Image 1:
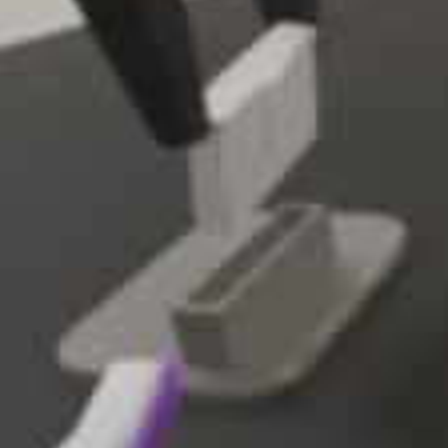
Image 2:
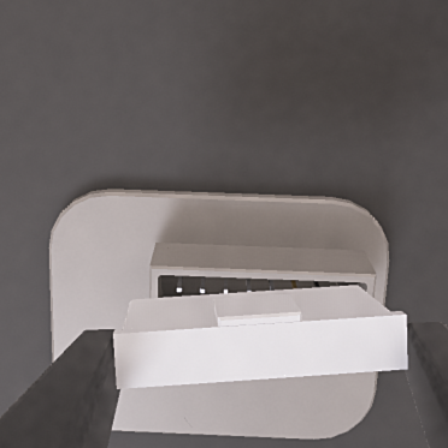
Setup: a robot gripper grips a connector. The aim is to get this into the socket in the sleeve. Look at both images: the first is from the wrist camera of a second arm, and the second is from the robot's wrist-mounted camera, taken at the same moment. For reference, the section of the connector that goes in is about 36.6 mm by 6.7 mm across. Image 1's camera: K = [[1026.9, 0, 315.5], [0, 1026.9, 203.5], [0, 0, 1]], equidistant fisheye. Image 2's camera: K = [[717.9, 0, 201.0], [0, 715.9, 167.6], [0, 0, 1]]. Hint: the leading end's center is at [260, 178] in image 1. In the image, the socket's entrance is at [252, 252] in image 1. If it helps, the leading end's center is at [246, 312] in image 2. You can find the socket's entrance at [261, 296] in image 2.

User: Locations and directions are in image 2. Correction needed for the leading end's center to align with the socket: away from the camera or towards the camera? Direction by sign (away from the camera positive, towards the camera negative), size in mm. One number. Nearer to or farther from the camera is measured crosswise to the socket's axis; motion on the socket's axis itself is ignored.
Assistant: 4
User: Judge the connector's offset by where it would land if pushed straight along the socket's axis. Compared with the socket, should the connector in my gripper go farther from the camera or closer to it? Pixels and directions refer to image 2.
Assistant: It should go farther from the camera.
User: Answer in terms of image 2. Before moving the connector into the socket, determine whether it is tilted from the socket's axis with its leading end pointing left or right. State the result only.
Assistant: left
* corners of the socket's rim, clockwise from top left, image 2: [157, 274], [367, 282], [364, 318], [157, 310]
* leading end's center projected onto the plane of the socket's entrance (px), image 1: [276, 245]
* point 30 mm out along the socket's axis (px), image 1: [213, 91]
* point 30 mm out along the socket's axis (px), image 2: [272, 391]
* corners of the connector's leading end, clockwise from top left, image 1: [283, 129], [317, 134], [233, 237], [195, 229]
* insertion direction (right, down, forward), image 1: [0.19, 0.90, 0.38]
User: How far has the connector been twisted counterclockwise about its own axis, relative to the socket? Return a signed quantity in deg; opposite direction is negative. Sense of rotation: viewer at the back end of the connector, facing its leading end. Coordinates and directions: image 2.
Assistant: 5
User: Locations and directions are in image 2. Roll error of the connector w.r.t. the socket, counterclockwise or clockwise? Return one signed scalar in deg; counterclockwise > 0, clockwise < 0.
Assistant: 5
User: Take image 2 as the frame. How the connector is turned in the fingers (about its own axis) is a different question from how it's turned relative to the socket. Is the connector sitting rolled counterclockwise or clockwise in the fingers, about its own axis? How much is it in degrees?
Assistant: counterclockwise, 1 degree
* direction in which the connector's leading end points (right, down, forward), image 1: [0.03, 0.85, 0.52]
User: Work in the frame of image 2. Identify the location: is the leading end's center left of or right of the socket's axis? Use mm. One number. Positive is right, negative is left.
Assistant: -3
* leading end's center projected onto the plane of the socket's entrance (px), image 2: [244, 279]
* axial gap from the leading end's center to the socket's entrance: 13 mm
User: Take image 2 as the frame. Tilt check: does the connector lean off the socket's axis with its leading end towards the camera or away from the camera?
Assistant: away
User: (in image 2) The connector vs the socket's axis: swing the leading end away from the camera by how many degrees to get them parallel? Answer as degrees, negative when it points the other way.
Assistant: -12
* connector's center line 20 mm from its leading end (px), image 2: [261, 349]
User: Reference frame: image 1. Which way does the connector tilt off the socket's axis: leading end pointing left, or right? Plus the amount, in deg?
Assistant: left, 8 degrees
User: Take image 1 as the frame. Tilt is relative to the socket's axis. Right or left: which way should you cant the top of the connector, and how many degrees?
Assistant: Left, 8 degrees
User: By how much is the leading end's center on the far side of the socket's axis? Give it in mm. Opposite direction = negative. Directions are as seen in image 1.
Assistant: 1
